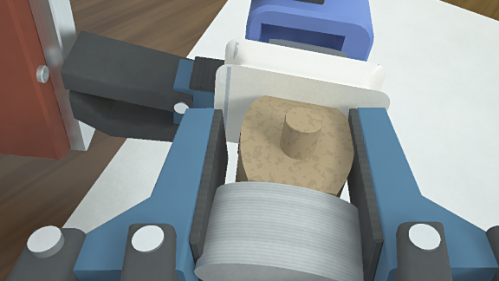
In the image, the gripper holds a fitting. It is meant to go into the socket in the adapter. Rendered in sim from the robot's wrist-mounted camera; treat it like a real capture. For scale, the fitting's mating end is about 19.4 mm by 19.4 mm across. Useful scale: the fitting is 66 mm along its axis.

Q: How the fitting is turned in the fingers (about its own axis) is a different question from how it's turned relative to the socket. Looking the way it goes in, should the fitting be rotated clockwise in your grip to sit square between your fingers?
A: No
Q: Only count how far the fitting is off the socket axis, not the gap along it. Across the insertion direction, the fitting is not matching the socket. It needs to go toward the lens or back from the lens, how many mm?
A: Back from the lens, 1 mm.
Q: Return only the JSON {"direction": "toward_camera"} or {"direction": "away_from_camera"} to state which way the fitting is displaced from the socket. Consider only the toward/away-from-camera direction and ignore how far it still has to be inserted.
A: {"direction": "toward_camera"}
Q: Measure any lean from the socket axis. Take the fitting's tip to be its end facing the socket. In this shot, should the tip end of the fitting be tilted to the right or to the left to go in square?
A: It should be tilted to the left.
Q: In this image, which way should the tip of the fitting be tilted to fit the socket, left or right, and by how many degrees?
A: Left, 2 degrees
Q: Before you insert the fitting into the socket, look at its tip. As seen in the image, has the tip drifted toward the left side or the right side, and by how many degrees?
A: The right side, 2 degrees
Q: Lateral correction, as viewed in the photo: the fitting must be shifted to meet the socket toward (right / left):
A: Left
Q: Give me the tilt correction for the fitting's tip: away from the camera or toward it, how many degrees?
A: Toward the camera, 5°
